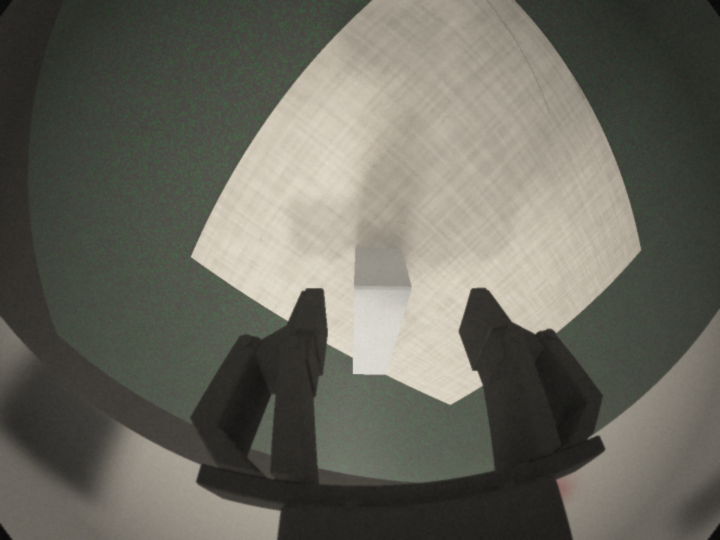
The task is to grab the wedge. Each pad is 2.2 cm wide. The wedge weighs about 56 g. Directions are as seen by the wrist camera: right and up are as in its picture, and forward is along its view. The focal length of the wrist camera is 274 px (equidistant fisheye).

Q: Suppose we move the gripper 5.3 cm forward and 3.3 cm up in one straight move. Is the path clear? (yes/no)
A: no

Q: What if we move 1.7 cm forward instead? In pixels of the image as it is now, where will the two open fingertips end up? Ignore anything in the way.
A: (330, 306) and (451, 306)

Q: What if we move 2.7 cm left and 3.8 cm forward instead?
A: (287, 300) and (391, 302)

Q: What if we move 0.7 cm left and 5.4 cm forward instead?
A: (326, 298) and (421, 298)

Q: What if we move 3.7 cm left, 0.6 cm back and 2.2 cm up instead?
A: (235, 258) and (379, 258)
